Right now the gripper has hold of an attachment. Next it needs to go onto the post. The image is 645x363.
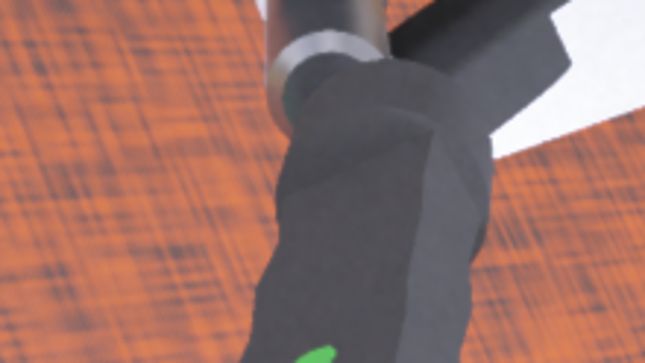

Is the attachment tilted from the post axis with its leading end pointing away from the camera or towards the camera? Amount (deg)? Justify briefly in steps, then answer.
If it were straight, the attachment would be seen about 21° from end-on
It's seen about 21° from end-on
Its tail end leans 21 - 21 = 0°
=> 0°
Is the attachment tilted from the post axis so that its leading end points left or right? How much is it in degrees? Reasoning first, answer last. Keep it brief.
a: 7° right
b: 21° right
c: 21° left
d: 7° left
Leading end at (392, 154)
30 mm back along its center line: (361, 315)
If it were straight, that would be at (415, 314)
The difference has a component of 53.9 px left
At about 15.21 px/mm, that's 53.9 / 15.21 = 3.5 mm
Its tail end leans asin(3.5 / 30) = 7° that way, so its leading end points right
=> a
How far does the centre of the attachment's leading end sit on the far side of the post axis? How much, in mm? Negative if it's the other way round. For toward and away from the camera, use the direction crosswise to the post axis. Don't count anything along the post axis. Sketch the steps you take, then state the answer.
Leading end at (392, 154), post at (331, 98)
Gap along the axis ≈ 4.2 mm
Pushed straight on, it lands at (390, 136)
Its miss has a component of 43.2 px away from the camera
Scale that way ≈ 12.0 px/mm
Offset = 43.2 / 12.0 = 3.6 mm
=> 3.6
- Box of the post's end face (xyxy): [282, 51, 380, 144]
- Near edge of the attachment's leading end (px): (382, 57)
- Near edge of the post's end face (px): (325, 52)
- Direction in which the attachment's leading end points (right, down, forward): [0.00, -0.44, 0.90]
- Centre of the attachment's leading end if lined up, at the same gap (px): (332, 116)
